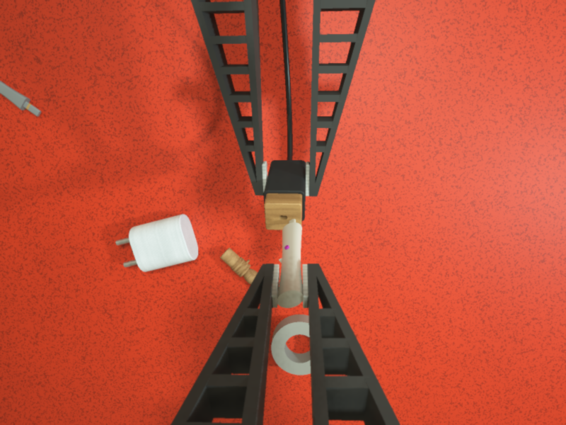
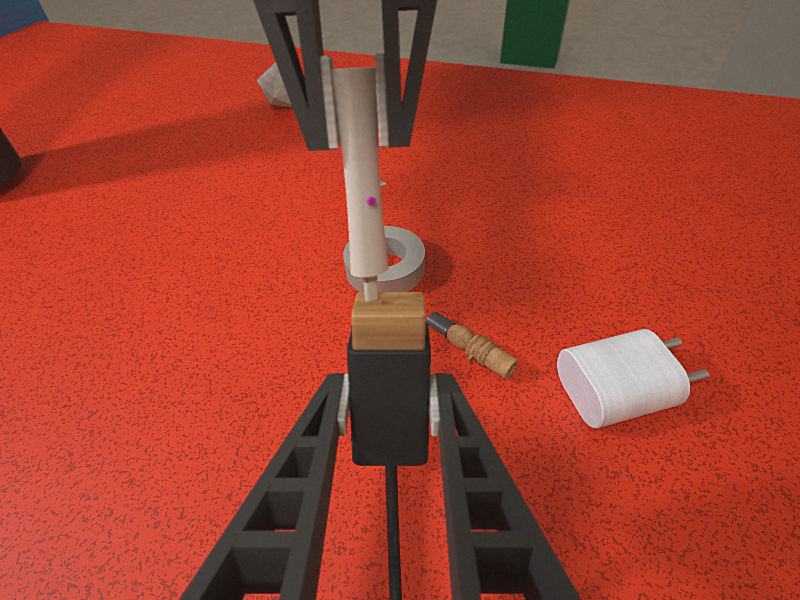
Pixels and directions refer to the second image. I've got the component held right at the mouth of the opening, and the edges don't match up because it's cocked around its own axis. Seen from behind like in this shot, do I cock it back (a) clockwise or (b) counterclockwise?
a
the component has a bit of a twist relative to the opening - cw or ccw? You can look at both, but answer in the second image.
ccw
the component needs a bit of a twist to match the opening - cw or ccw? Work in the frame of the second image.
cw
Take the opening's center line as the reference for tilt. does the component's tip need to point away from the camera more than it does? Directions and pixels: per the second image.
no
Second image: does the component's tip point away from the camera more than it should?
yes
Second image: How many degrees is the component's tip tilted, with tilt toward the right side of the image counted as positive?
2°
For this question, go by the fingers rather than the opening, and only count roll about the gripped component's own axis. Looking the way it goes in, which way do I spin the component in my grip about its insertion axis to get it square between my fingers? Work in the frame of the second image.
Clockwise
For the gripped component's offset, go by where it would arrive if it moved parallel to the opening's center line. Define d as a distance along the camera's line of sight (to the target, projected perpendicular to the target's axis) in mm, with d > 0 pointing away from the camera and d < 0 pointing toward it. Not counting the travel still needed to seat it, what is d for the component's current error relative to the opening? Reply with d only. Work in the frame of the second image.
2.0
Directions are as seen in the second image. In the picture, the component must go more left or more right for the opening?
More right
